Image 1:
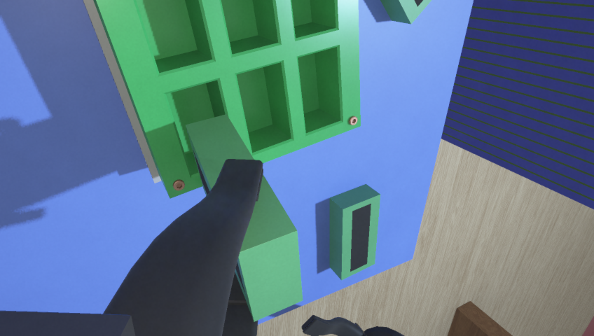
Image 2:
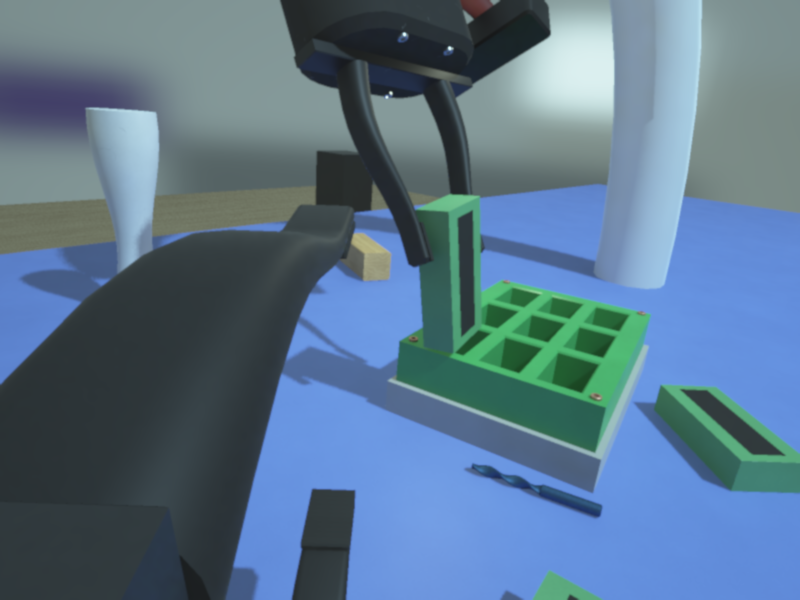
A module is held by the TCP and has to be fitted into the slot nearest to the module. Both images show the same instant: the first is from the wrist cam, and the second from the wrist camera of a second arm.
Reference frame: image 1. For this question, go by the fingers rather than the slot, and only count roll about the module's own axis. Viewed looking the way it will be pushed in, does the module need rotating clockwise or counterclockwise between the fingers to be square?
clockwise

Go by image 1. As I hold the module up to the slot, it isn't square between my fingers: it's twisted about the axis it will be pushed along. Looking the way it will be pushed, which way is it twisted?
Counterclockwise

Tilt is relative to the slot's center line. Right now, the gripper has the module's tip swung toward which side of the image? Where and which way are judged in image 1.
Right

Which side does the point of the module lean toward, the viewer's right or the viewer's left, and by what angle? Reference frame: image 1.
The viewer's right, 5°

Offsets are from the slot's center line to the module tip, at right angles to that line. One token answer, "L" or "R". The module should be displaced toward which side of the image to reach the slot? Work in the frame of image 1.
L

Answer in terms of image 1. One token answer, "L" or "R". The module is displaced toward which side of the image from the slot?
R

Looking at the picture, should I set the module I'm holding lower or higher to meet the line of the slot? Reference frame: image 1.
higher

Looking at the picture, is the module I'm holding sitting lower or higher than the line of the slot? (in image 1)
lower

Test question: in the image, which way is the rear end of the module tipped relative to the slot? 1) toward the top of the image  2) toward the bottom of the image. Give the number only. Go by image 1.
2

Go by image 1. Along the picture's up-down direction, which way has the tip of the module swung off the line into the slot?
Upward
